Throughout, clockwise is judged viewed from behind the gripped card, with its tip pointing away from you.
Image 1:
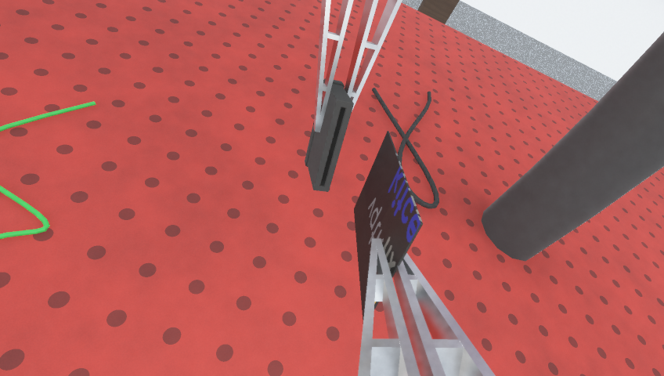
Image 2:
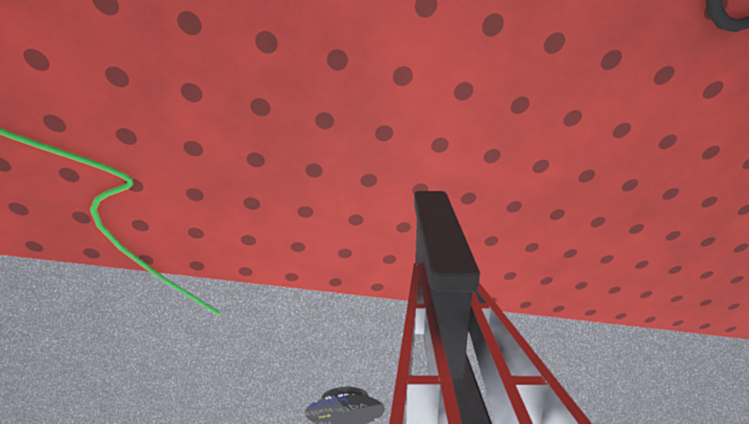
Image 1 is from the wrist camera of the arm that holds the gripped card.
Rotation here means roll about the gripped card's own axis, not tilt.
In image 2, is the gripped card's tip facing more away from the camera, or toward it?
Toward

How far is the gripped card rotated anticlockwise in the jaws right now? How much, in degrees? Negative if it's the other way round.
-17.9
